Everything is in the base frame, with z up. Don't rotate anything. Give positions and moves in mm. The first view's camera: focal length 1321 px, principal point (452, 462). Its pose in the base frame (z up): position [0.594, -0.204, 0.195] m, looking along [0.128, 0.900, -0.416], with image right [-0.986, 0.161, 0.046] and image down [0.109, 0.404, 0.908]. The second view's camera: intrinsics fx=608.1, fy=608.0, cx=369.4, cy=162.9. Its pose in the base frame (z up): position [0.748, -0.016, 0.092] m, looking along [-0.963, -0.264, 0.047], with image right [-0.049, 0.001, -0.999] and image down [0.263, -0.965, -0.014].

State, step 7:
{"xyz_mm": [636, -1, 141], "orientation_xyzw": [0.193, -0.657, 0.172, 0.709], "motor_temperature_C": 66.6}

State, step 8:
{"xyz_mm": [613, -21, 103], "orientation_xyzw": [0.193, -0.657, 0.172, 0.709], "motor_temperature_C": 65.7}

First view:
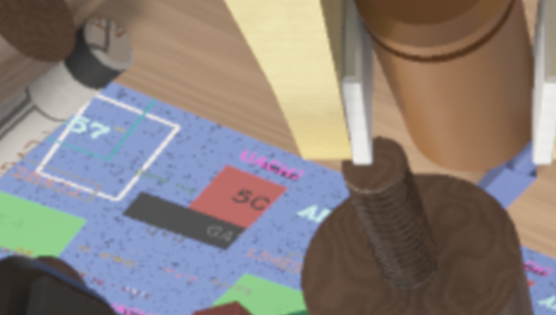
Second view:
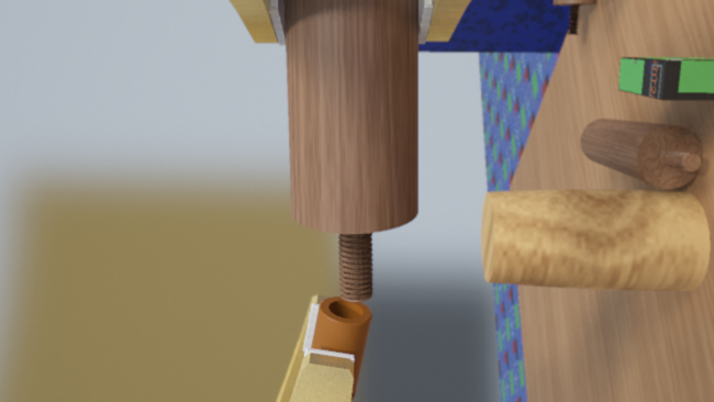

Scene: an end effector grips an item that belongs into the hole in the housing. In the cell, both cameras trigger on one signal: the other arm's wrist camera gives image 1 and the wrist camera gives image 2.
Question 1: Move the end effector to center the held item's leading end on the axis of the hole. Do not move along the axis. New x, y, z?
[600, -21, 105]
